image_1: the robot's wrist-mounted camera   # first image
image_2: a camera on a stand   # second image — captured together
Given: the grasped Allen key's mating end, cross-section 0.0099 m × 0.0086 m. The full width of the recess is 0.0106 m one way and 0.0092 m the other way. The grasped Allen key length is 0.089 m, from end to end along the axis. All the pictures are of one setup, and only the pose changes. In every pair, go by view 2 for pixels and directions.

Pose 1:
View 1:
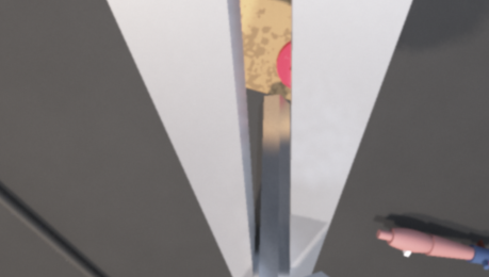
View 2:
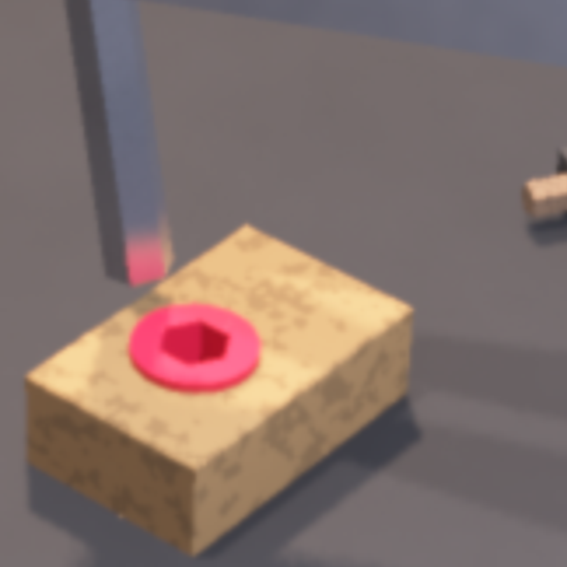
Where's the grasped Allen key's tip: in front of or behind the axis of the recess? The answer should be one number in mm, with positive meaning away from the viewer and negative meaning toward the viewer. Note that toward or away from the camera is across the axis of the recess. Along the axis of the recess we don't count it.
13
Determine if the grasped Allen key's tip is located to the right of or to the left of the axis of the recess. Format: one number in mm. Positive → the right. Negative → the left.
-8
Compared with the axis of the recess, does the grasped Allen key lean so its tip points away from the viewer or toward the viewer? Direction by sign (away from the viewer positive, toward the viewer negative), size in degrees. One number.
-7
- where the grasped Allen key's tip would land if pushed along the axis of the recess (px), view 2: [139, 283]
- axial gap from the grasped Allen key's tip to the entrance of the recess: 2 mm

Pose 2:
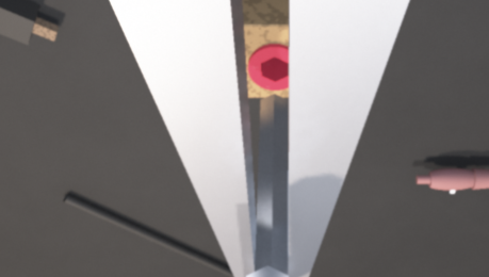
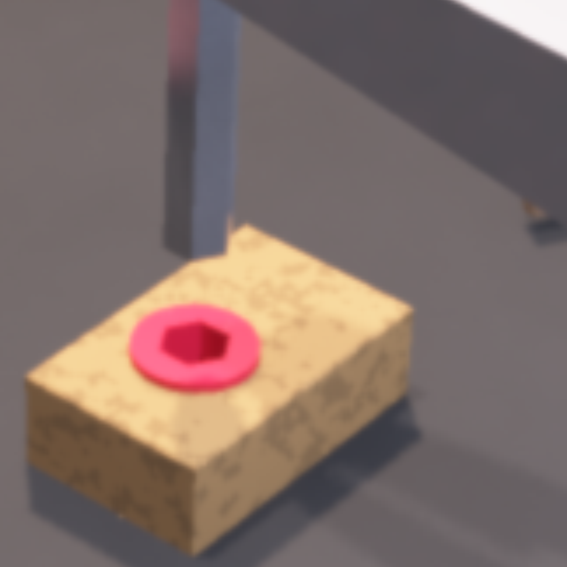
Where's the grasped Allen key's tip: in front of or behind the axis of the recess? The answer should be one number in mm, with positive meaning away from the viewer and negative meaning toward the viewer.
0
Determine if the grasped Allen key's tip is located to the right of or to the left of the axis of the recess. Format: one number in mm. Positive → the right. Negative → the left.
0
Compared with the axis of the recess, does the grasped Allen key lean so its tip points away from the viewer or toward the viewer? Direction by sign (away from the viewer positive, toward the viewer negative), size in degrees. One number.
0
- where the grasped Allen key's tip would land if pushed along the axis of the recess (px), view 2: [194, 343]
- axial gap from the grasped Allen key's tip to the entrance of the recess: 16 mm
